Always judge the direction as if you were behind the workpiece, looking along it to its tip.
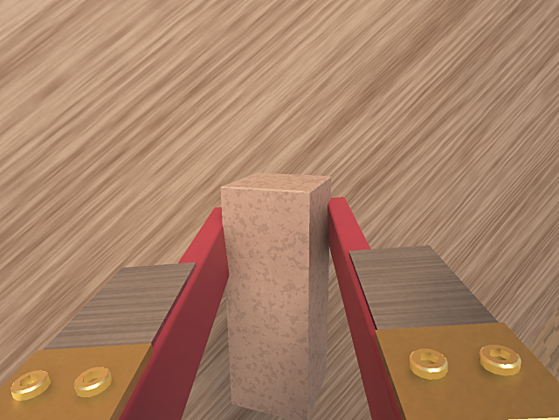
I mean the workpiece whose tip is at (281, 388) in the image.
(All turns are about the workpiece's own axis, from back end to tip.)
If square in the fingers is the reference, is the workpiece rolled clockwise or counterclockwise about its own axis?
Clockwise

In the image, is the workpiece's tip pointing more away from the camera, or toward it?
Away
